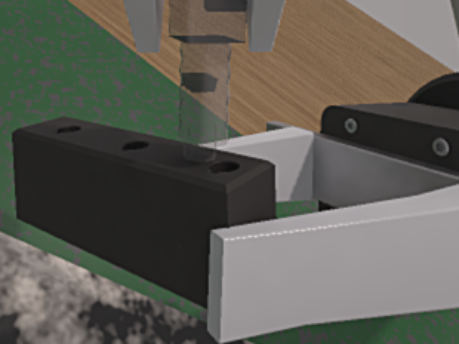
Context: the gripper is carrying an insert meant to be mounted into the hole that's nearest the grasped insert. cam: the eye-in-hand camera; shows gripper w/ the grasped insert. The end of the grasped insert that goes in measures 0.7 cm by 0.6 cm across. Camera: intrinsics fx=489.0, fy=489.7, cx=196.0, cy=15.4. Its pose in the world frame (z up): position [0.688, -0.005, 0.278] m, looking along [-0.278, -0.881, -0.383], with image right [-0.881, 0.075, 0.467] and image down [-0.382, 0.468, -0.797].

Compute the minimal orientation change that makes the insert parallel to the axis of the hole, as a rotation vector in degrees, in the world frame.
[2, 3, 1]
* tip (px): x=201, y=157

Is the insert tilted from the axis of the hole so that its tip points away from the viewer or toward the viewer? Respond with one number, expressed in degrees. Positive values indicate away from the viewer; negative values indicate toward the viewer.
1
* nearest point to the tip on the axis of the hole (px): x=223, y=164
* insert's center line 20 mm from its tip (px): x=204, y=69
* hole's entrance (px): x=223, y=166

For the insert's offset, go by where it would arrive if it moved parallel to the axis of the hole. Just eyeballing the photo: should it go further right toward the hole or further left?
It should go further right.

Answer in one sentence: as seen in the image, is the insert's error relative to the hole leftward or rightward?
Its error is leftward.
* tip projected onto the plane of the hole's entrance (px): x=201, y=159

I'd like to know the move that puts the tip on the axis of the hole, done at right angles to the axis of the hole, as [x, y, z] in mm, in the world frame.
[-2.7, 4.7, 4.0]

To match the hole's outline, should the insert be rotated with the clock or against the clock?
against

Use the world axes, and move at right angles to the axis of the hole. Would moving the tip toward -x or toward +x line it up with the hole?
-x

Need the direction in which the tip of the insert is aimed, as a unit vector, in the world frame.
[-0.37, 0.40, -0.84]

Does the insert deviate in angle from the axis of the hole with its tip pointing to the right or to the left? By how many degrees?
4° left

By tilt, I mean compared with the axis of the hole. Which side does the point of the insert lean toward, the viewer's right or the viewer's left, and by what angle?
The viewer's left, 4°
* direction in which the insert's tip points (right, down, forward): [-0.03, 1.00, 0.07]
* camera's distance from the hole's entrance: 10.9 cm

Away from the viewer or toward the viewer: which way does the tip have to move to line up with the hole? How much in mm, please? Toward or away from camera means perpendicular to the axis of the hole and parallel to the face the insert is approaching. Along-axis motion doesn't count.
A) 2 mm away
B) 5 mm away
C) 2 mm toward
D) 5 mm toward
D

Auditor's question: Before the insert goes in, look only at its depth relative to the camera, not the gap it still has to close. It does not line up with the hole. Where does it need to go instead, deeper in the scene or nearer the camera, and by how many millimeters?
Nearer the camera, 5 mm

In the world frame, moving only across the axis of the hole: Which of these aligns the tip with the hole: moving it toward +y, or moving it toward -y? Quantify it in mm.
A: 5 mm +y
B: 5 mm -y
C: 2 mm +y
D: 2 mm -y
A
